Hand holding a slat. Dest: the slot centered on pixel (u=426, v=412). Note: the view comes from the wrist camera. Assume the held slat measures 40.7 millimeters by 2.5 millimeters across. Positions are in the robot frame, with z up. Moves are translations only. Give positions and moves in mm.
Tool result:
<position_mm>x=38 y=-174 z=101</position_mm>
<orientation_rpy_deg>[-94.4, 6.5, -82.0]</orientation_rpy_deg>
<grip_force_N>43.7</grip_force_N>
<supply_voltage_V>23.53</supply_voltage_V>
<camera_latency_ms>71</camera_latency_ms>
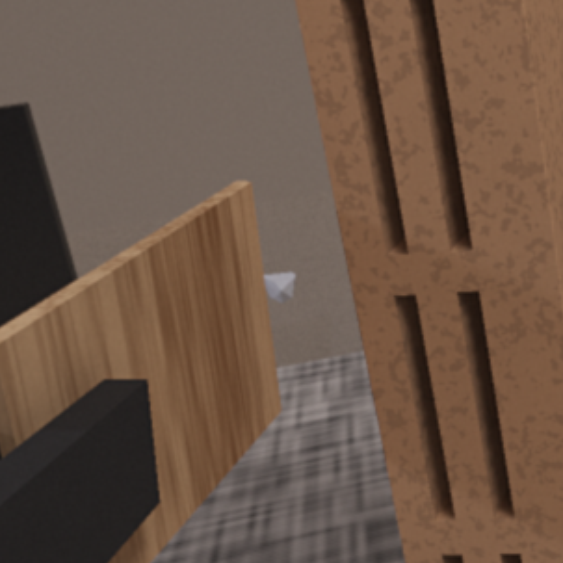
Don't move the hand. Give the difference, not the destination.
x=0 y=0 z=0

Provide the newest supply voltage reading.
23.53 V
